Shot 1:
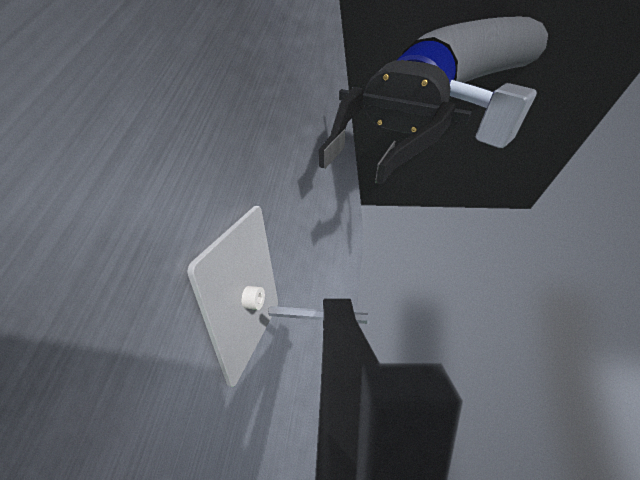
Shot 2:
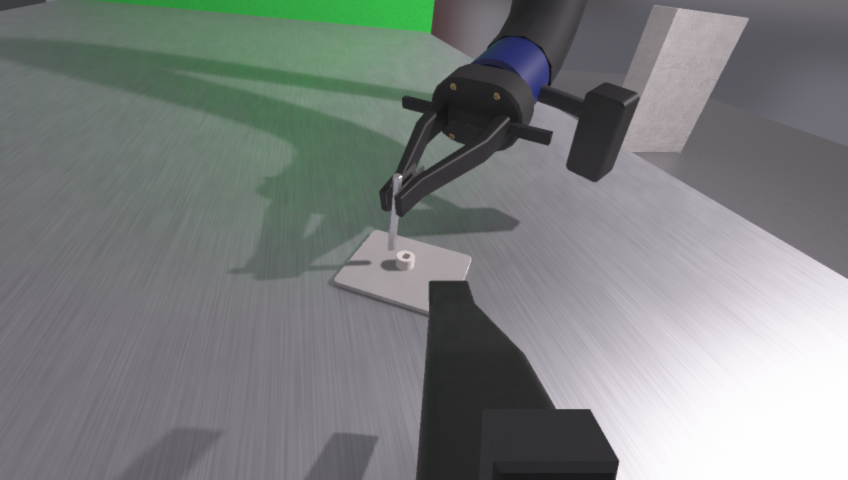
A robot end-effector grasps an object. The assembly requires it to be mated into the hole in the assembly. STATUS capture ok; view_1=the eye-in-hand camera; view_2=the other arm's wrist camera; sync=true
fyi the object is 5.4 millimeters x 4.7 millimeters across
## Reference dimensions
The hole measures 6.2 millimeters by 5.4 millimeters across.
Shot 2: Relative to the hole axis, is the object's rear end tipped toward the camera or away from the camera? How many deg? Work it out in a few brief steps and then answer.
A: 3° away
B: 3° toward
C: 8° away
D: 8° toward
If it were straight, the object would be seen about 54° from end-on
It's seen about 51° from end-on
Its rear end leans 54 - 51 = 3° toward the camera, so its tip points away from the camera
Final answer: B
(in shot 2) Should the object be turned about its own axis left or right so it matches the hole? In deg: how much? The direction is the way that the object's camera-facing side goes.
Unclear from this view: somewhere between 23° left and 6° right. A closer look or another angle would help.
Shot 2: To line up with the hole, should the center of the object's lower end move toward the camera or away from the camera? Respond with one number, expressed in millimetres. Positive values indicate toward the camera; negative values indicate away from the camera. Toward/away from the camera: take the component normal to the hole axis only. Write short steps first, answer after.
Shot 2: tip at (391, 249), hole at (405, 256)
Shot 1: tip at (269, 311), hole at (260, 298)
Let g be the gap along the axis, d the offset away from shot 2's camera, and s the offset to the right in shot 2
s ≈ -9.8 mm
In shot 2 it looks 3.3 mm out along the axis: 0.8 g + 0.6 d + 0.01 s = 3.3
In shot 1 it looks 6.1 mm out along the axis: 0.91 g - 0.2 d - 0.36 s = 6.1
Solving: g = 3.1 mm, d = 1.5 mm
Final answer: 1.5
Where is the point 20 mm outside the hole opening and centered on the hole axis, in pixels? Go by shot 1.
(295, 302)
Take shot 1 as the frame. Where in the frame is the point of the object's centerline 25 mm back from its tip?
(313, 314)
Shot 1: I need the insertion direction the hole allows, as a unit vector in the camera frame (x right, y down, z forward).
[-0.97, -0.05, 0.24]
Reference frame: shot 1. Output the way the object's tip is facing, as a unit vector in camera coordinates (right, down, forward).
[-0.98, -0.02, 0.21]
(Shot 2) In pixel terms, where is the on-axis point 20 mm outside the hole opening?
(408, 230)
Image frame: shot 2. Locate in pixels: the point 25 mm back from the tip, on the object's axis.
(394, 217)
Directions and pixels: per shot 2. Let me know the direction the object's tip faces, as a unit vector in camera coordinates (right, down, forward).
[-0.12, 0.79, 0.60]
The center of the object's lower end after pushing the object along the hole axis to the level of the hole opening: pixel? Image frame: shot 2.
(390, 253)
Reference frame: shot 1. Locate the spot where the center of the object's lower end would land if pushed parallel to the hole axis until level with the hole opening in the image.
(264, 310)
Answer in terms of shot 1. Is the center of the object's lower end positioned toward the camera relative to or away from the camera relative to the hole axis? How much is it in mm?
7.9 mm away
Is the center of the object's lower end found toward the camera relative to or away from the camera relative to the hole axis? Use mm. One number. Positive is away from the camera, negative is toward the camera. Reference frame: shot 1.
7.9
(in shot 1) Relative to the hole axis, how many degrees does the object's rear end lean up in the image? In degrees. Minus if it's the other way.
2
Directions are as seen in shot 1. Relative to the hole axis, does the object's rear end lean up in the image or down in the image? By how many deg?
2° up
